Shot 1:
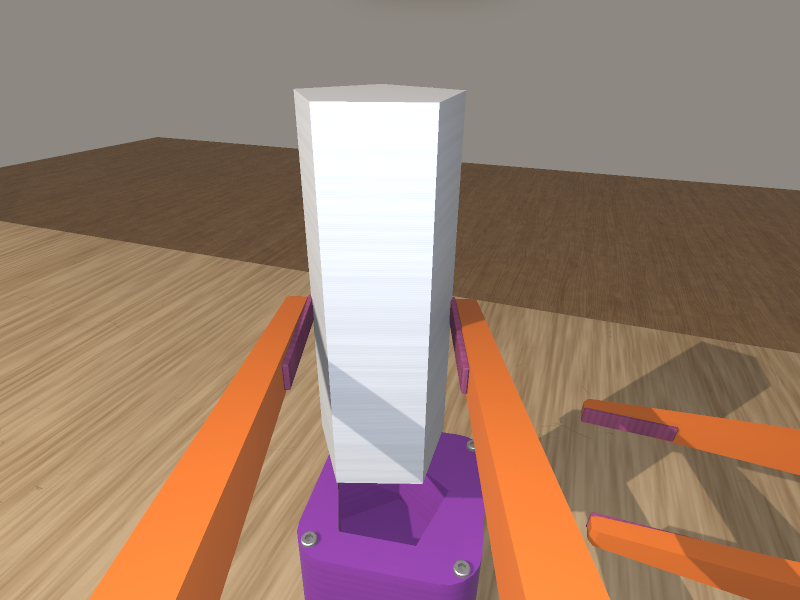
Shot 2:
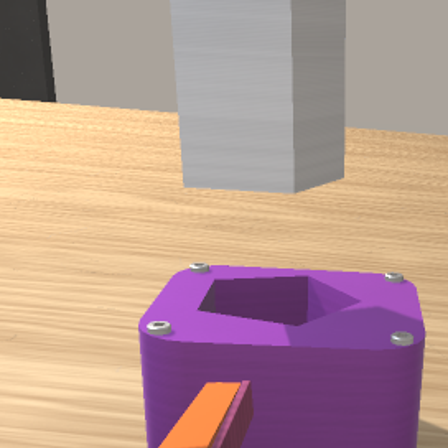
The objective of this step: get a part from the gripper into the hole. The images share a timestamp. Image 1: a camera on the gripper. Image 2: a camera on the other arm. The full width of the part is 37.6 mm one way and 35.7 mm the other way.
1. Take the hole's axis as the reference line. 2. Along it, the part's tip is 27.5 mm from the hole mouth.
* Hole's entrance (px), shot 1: [388, 495]
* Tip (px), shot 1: [382, 440]
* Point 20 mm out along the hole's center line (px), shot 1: [388, 450]
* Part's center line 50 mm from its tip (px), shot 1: [380, 291]
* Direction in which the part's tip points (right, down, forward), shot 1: [-0.01, 0.88, 0.47]
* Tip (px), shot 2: [257, 177]
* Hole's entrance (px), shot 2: [276, 297]
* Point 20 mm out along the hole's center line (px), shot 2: [276, 213]
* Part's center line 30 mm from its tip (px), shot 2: [252, 32]
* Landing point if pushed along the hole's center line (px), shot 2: [258, 295]
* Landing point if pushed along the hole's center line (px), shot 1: [382, 505]

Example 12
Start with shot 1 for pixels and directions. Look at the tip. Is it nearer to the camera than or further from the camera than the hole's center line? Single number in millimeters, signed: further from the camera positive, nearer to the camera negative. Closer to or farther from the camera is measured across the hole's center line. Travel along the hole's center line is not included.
-4.0

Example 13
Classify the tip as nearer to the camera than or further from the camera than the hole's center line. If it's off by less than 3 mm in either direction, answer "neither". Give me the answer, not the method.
Nearer

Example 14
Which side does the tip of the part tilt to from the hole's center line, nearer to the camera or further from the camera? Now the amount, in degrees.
Further, 1 degree

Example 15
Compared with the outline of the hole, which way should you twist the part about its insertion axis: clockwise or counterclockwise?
Twist it clockwise.

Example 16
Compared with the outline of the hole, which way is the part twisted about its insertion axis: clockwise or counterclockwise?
It's twisted counterclockwise.
